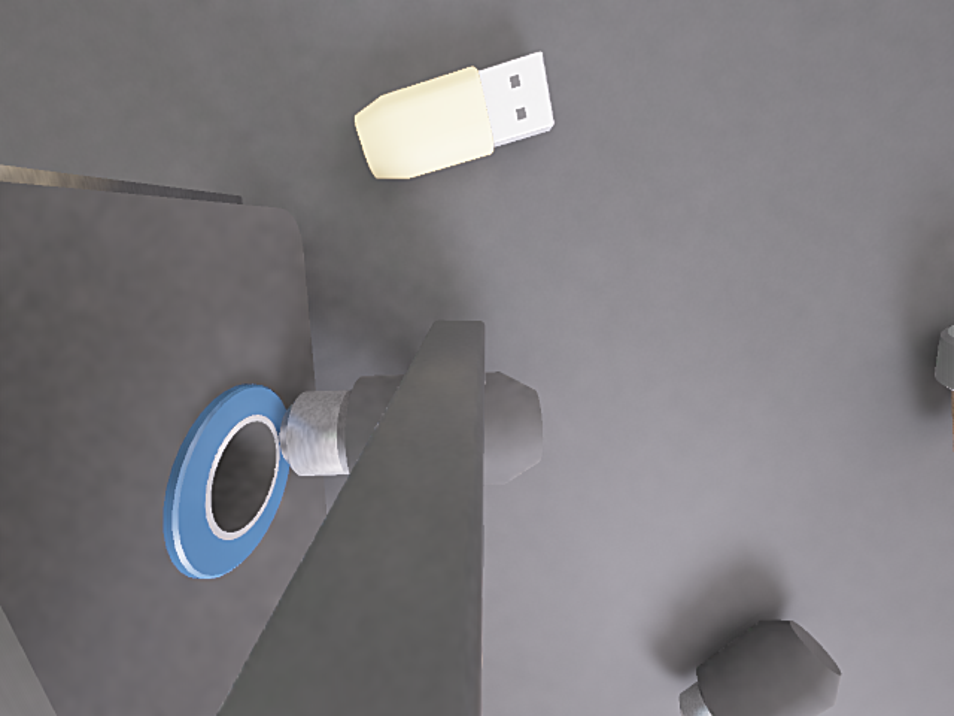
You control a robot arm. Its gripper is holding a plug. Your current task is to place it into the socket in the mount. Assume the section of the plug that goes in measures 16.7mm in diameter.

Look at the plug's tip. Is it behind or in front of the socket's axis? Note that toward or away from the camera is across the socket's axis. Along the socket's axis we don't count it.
Behind
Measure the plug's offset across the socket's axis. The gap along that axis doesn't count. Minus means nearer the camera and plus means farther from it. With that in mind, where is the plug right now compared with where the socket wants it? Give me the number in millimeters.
+12 mm
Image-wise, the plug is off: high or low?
High
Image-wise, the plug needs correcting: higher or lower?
Lower
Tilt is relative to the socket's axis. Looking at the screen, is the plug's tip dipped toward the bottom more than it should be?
Yes
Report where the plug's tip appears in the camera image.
(294, 433)
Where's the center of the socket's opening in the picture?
(248, 474)
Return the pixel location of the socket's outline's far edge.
(274, 473)
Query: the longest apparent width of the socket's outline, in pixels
116 px
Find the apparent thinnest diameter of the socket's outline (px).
58 px
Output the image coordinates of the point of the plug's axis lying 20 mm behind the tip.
(393, 429)
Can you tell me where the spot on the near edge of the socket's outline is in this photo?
(213, 476)
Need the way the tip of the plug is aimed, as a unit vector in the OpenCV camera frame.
[-1.00, 0.03, -0.01]
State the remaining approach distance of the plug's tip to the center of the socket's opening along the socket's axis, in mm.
1 mm
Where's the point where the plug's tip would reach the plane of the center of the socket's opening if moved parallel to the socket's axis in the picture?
(291, 432)
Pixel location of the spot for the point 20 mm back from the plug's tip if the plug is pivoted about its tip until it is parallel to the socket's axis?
(393, 439)
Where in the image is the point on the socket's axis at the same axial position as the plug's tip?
(252, 474)
